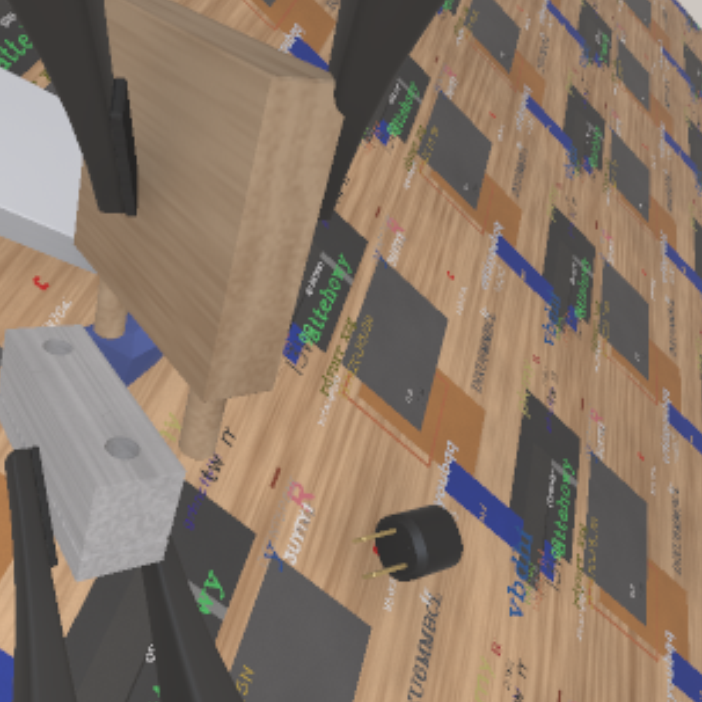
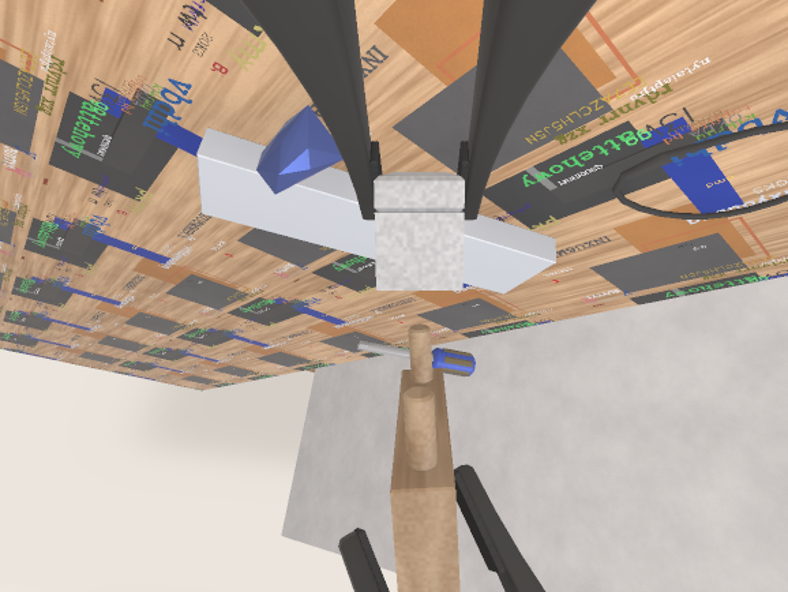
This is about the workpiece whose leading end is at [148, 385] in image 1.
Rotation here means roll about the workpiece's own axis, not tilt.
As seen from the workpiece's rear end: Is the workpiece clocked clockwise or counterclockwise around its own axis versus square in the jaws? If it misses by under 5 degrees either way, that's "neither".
counterclockwise
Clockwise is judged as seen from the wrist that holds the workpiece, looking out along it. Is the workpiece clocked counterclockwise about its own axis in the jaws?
yes
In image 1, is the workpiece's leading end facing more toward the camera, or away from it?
away
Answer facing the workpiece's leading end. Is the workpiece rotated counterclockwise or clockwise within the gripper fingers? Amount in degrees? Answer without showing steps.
clockwise, 30 degrees
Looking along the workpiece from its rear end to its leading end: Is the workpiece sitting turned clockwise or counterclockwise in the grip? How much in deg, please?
counterclockwise, 30 degrees
